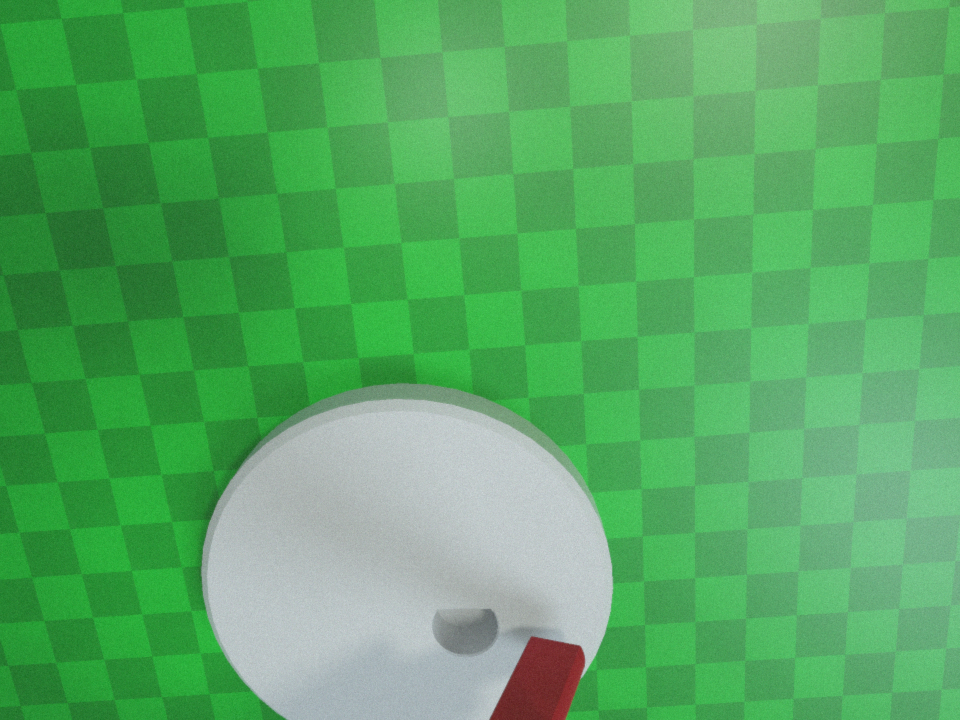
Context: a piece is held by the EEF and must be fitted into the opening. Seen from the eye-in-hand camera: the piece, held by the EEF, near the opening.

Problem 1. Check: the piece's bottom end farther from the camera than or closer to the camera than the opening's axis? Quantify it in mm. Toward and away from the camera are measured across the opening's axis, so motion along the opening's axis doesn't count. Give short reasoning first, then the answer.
Tip at (555, 656), opening at (464, 627)
Gap along the axis ≈ 7.8 mm
Pushed straight in, it lands at (552, 633)
Its miss has a component of 8.5 px farther from the camera
Scale that way ≈ 3.76 px/mm
Offset = 8.5 / 3.76 = 2.3 mm
Answer: farther, 2.3 mm
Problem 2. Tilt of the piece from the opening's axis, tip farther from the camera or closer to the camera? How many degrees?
farther, 4°
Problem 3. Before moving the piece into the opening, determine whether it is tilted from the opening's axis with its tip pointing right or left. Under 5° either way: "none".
right
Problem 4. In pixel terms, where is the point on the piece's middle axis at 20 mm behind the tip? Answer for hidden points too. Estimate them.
(530, 713)
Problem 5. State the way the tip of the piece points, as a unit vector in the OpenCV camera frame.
[0.33, -0.23, 0.92]
